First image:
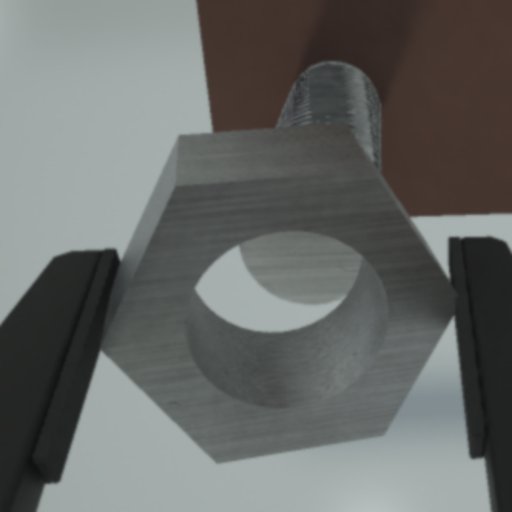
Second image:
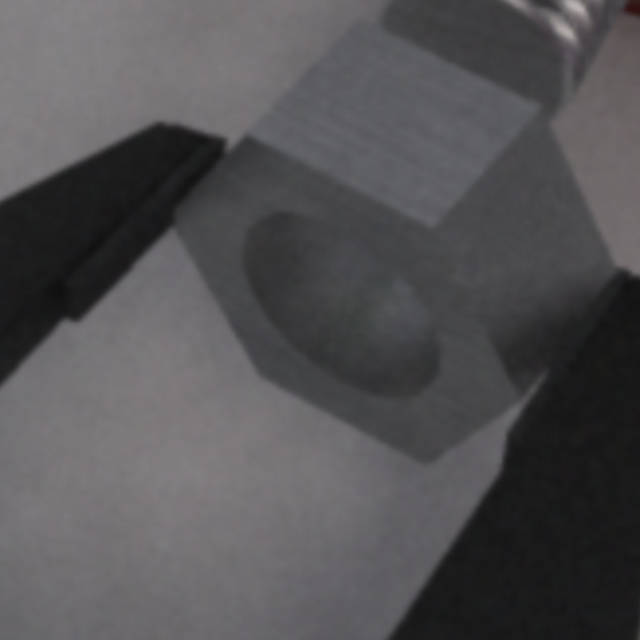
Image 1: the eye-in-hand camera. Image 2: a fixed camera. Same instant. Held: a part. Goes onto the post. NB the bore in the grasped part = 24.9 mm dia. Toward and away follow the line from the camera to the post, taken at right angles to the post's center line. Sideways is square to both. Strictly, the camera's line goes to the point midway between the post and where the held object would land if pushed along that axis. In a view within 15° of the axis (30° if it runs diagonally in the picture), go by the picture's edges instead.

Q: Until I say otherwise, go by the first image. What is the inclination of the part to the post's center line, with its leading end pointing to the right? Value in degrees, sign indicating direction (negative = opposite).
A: -10

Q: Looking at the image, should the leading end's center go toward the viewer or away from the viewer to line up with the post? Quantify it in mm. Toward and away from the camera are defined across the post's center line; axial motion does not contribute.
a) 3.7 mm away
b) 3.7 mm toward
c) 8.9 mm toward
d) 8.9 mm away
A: a

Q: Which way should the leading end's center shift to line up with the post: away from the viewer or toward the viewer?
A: away

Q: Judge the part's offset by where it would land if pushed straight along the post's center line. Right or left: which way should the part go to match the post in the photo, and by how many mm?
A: Right, 4.5 mm
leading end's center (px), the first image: (277, 256)
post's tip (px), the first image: (310, 245)
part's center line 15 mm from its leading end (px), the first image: (286, 304)
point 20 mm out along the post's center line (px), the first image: (299, 301)
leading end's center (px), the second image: (447, 189)
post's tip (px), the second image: (472, 58)
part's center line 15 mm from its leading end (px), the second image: (369, 275)
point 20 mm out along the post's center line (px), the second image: (400, 181)
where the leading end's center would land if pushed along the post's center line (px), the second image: (499, 98)
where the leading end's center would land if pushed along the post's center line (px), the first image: (286, 218)
